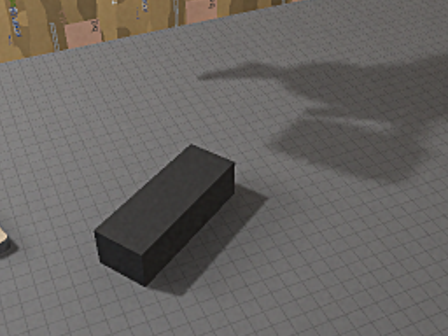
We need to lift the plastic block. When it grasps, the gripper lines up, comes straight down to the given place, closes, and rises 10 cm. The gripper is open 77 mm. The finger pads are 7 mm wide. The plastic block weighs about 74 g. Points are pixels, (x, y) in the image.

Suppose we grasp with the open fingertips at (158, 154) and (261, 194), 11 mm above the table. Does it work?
Yes.
